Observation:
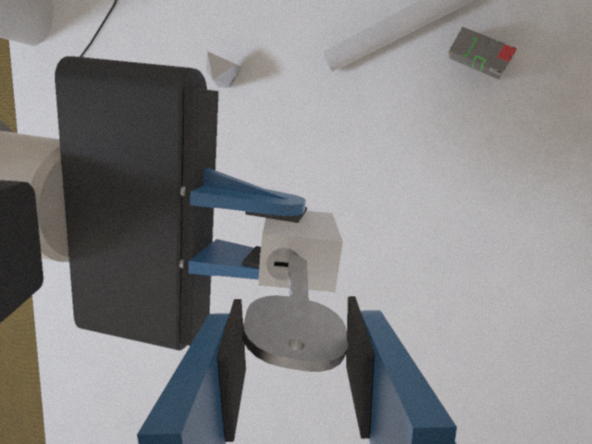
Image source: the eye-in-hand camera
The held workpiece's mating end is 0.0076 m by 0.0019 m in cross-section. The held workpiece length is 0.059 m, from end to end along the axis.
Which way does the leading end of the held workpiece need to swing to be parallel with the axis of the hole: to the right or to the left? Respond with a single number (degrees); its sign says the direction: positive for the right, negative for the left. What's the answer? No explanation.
-1

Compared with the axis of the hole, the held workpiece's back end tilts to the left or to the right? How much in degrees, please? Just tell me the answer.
1 deg left

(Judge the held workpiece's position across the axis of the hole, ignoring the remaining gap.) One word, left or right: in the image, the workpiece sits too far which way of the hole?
right

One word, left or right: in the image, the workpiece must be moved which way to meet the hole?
left

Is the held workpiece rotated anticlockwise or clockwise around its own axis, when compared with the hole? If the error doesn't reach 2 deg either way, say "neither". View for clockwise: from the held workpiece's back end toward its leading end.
clockwise

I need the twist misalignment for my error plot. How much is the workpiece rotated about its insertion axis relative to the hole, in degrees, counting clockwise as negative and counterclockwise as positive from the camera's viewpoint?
-5°

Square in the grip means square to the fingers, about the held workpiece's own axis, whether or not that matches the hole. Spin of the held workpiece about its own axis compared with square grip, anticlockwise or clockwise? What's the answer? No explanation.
clockwise

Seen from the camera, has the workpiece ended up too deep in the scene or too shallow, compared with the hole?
Too shallow

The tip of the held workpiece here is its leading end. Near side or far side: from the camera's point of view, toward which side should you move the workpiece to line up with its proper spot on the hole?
Far side

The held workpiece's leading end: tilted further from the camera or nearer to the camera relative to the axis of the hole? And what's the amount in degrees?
2 deg nearer

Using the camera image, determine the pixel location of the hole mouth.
[284, 264]

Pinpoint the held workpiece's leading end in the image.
[296, 257]

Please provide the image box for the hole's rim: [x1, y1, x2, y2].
[273, 261, 294, 267]

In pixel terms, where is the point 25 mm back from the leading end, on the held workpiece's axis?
[295, 291]

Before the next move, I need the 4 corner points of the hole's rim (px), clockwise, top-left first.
[274, 261], [294, 262], [293, 267], [273, 266]

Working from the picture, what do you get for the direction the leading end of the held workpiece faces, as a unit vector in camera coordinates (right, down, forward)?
[0.01, -0.33, 0.94]

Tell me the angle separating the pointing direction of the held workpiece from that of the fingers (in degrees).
2

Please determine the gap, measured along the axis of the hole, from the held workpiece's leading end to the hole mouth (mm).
2

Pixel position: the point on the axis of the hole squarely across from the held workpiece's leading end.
[283, 266]

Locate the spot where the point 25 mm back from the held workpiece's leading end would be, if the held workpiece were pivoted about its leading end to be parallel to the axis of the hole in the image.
[297, 288]

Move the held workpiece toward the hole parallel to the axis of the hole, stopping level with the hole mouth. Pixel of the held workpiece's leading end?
[296, 255]
